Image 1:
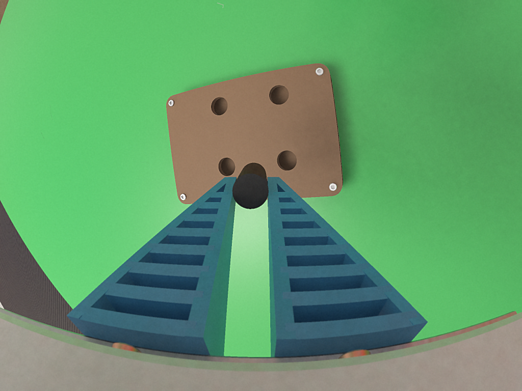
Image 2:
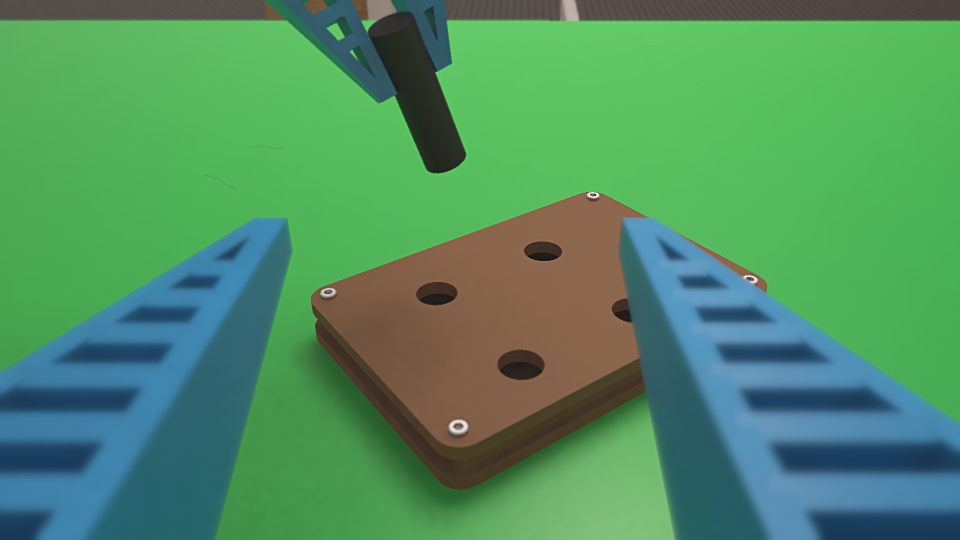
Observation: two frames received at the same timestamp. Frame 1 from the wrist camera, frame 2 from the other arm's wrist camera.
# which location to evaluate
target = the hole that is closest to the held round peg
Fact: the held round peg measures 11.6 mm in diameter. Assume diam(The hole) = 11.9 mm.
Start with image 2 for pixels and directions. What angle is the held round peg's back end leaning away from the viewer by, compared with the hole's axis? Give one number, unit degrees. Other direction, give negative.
-7.7
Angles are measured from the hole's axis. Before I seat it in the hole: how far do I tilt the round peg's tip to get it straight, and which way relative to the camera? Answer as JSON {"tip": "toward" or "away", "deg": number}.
{"tip": "toward", "deg": 7.7}
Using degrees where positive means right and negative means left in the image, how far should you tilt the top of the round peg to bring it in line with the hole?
17.1°
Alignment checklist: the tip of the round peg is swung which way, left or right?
right
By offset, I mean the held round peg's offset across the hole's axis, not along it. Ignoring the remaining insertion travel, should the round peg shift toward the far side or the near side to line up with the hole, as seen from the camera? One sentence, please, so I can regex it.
It should shift toward the near side.
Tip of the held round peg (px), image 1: (253, 175)
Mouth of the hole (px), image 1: (286, 160)
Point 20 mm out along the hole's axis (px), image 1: (277, 163)
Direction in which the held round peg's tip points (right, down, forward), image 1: [0.00, -0.21, 0.98]
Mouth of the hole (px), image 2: (436, 293)
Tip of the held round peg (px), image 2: (445, 160)
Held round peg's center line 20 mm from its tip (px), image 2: (419, 95)
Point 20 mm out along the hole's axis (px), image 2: (433, 232)
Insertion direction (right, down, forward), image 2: [0.01, 0.84, 0.54]
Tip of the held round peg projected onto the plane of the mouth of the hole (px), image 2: (450, 280)
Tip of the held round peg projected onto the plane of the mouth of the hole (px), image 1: (276, 167)
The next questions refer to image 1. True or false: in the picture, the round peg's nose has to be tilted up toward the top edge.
False
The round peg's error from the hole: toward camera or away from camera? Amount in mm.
Away from camera, 8 mm.
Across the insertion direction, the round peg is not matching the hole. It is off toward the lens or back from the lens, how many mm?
Back from the lens, 8 mm.
